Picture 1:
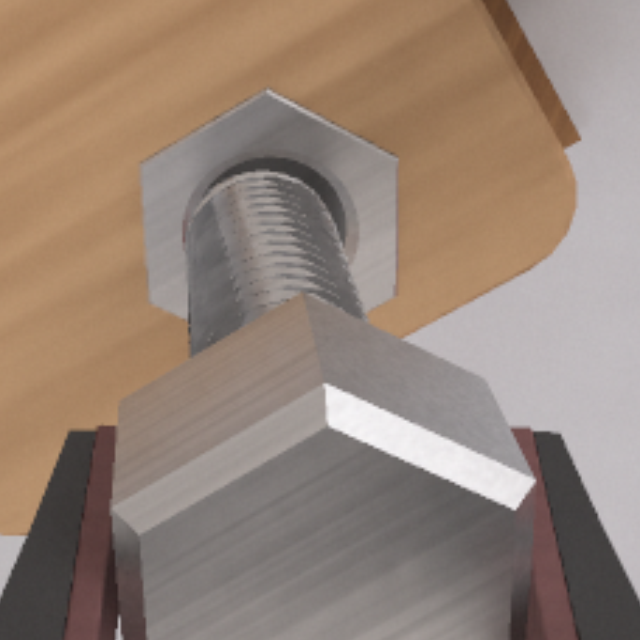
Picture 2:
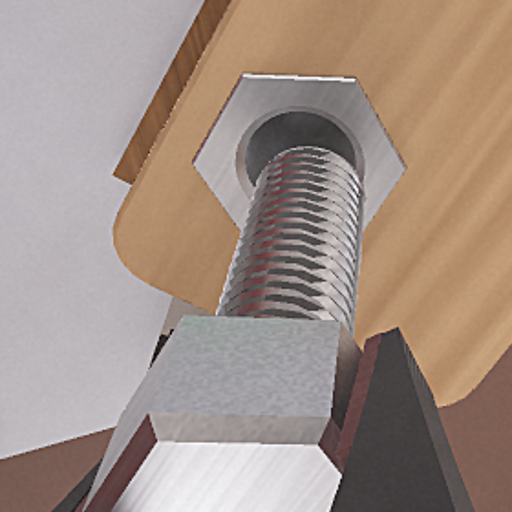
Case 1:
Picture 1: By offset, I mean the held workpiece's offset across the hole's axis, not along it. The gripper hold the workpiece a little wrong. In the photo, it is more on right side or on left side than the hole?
Left side
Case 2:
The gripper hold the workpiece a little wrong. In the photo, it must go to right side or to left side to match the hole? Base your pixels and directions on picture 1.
Right side
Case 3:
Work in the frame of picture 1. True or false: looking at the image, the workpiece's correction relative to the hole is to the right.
True
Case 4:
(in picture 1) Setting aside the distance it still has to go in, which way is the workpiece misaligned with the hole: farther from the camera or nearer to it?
Nearer
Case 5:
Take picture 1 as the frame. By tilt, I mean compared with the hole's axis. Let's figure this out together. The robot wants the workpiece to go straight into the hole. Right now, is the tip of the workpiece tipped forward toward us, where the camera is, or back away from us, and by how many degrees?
Back away from us, 2 degrees.
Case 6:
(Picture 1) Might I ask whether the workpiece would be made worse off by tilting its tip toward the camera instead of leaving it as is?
No
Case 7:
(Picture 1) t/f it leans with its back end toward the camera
true
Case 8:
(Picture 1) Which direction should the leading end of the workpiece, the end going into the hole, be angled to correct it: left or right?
right
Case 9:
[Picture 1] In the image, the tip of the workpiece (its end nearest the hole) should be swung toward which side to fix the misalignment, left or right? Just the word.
right
